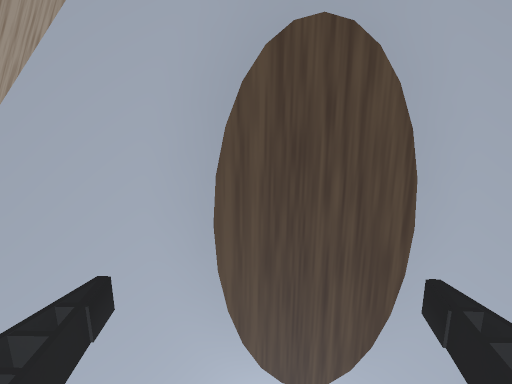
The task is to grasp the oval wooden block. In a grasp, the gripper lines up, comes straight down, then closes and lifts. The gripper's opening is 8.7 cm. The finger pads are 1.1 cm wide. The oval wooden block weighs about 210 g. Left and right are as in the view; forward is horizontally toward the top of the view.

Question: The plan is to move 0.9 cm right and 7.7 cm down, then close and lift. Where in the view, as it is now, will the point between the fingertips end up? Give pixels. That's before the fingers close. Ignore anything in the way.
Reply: (287, 205)

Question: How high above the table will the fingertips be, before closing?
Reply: 0.9 cm

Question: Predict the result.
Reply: A finger hits the oval wooden block on the way in.
